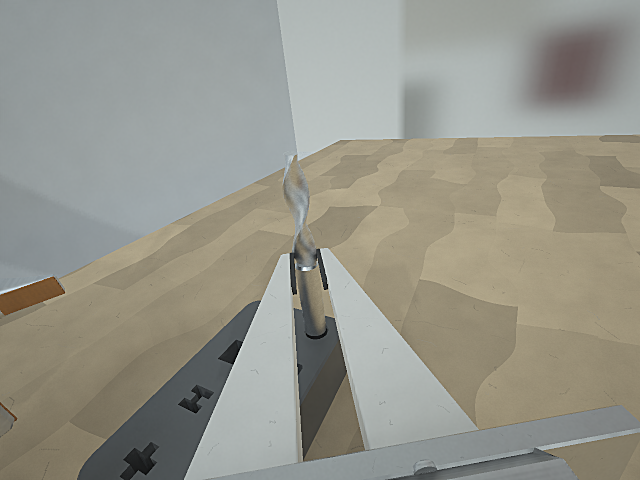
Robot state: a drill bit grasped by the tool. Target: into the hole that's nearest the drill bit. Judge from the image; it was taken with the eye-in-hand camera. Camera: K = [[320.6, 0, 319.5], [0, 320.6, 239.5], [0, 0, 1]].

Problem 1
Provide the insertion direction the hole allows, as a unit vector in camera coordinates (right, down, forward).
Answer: [0.10, 0.89, 0.45]
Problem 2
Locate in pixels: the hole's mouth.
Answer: (316, 330)
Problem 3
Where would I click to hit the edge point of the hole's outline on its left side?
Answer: (305, 332)
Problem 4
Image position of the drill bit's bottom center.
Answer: (315, 330)
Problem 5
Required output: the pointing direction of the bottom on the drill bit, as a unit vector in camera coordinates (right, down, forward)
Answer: [0.10, 0.89, 0.45]
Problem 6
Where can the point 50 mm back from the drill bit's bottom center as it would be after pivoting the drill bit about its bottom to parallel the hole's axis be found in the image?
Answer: (305, 258)
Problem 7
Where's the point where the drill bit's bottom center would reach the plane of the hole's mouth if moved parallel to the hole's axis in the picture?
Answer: (316, 332)
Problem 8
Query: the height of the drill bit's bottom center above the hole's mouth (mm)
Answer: 1.7 mm
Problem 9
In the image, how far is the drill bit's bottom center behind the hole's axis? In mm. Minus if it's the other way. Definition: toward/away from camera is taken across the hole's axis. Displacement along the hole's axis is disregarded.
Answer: -1.3
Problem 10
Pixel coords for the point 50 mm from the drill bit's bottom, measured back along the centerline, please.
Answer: (305, 258)
